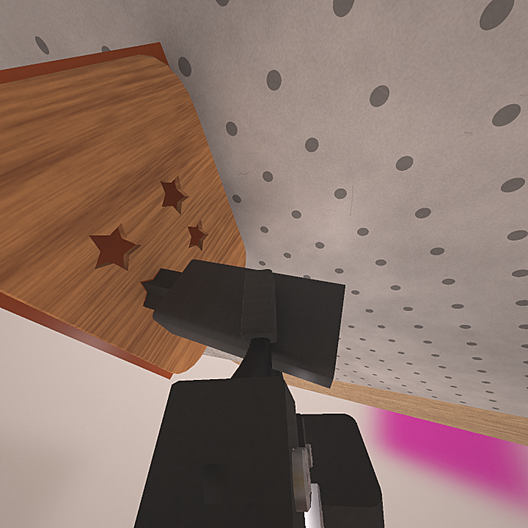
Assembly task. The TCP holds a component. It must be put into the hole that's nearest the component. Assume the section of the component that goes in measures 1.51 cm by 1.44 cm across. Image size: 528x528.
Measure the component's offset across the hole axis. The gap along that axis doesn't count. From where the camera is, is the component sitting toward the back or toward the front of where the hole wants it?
front
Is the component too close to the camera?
Yes.
